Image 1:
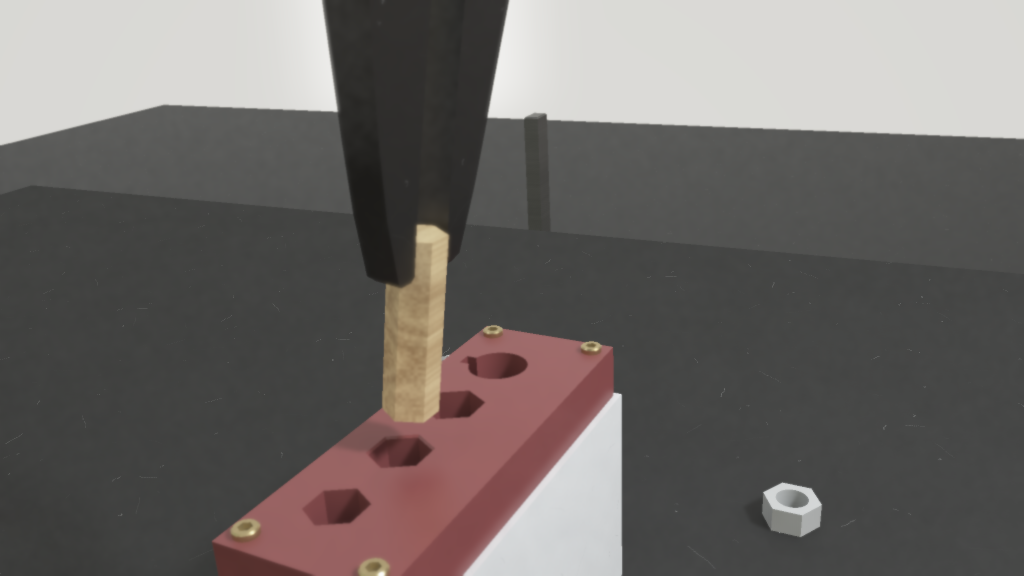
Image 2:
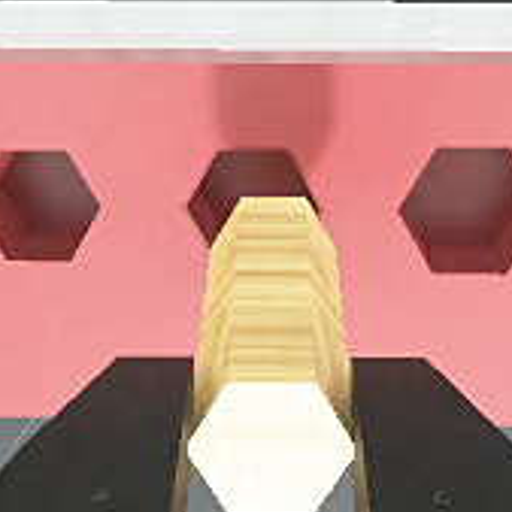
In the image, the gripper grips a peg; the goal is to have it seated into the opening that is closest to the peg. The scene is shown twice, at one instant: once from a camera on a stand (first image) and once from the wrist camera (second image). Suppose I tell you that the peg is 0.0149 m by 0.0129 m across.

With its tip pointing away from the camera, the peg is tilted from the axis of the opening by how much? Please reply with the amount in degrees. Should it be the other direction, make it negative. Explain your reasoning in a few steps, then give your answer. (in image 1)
Tip at (410,409)
30 mm back along its center line: (414,306)
If it were straight, that would be at (400,305)
The difference has a component of 1.8 px closer to the camera
At about 1.46 px/mm, that's 1.8 / 1.46 = 1.2 mm
Its back end leans asin(1.2 / 30) = 2° that way, so its tip points farther from the camera
Final answer: +2
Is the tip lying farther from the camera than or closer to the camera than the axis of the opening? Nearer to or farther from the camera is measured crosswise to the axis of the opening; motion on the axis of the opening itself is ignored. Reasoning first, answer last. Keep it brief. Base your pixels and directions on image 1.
Image 1: tip at (410,409), opening at (400,450)
Image 2: tip at (273,248), opening at (252,208)
Let g be the gap along the axis, d the offset away from image 1's camera, and s the offset to the right in image 1
s ≈ 3.8 mm
In image 1 it looks 10.4 mm out along the axis: 0.86 g + 0.51 d = 10.4
In image 2 it looks 3.9 mm out along the axis: 0.21 g - 0.76 d + 0.62 s = 3.9
Solving: g = 11.4 mm, d = 1.1 mm
Final answer: Farther
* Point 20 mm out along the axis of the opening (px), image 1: (393,384)
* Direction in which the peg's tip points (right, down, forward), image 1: [-0.08, 0.92, 0.38]
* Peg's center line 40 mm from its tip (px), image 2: (271,399)
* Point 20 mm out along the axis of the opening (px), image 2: (242,245)
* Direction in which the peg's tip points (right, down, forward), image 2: [0.01, -0.40, 0.92]
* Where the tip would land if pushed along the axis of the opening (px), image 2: (276,227)
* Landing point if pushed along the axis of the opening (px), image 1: (414,446)
